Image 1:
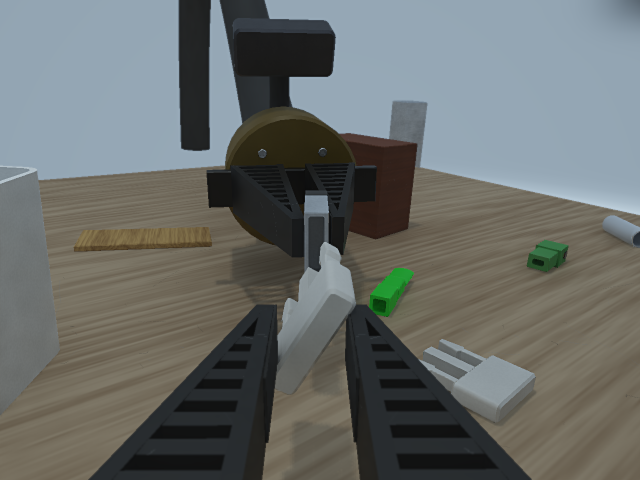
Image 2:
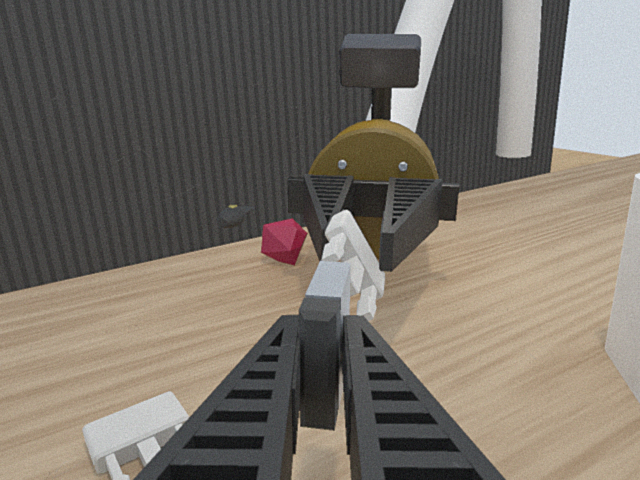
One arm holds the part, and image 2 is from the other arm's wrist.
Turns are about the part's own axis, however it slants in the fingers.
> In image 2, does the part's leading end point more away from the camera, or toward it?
toward
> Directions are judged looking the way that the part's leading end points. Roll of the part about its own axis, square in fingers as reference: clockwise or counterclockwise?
clockwise
